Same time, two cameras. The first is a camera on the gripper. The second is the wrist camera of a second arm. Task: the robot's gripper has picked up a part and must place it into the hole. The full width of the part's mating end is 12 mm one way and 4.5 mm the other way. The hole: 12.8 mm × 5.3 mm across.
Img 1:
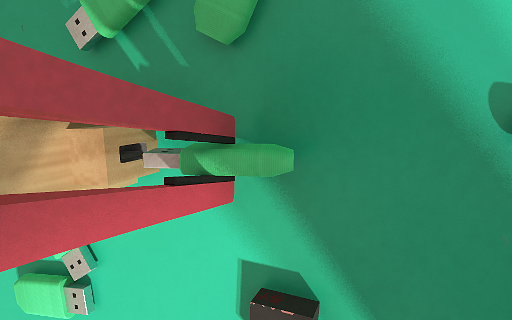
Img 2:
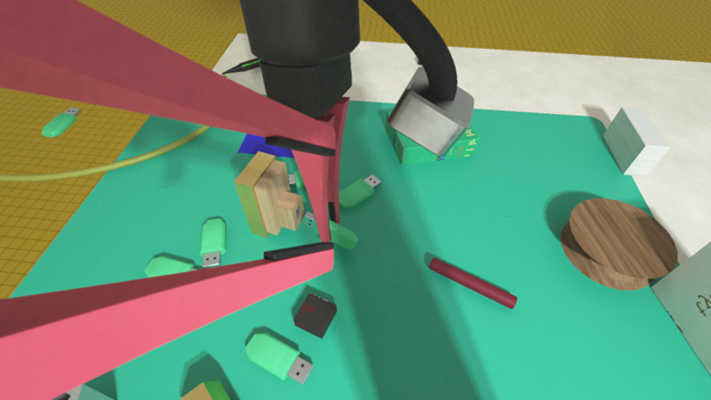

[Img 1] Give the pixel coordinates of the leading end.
(150, 157)
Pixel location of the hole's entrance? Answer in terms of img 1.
(133, 152)
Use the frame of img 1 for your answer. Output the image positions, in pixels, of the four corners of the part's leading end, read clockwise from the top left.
(142, 153), (156, 147), (157, 161), (142, 168)
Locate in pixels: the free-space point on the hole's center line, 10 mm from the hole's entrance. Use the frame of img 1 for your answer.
(160, 152)
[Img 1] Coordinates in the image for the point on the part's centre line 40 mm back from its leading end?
(280, 159)
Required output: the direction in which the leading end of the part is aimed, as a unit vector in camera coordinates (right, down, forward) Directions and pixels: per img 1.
[-1.00, -0.02, 0.09]
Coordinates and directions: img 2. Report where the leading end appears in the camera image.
(305, 216)
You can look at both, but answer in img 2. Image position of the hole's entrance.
(298, 213)
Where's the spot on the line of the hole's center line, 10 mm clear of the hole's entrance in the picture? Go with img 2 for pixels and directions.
(310, 217)
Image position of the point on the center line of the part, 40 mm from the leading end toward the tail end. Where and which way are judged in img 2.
(351, 241)
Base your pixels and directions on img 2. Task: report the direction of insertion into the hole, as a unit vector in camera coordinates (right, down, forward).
[-0.94, -0.27, 0.22]
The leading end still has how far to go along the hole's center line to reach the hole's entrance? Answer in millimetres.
6 mm
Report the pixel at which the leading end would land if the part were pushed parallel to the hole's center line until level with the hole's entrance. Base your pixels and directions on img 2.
(297, 214)
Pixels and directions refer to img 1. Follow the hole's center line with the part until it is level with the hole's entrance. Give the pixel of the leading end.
(133, 157)
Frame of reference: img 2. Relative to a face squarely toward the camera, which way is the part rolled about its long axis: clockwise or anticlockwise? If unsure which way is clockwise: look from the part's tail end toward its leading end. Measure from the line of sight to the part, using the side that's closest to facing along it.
Clockwise
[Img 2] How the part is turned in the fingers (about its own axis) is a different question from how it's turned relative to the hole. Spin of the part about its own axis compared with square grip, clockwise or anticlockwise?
Anticlockwise
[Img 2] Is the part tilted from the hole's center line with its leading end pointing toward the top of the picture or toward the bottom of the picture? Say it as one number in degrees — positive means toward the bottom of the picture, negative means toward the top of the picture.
-11
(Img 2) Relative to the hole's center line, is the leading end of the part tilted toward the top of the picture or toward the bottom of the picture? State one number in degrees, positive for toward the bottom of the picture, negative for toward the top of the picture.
-11
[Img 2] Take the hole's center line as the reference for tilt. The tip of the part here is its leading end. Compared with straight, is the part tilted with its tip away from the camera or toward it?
It's tilted with its tip toward the camera.
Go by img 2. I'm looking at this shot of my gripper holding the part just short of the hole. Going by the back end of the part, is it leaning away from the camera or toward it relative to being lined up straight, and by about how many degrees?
Away from the camera, 12°
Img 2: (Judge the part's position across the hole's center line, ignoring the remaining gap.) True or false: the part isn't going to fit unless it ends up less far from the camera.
False
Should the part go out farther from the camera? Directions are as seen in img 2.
Yes
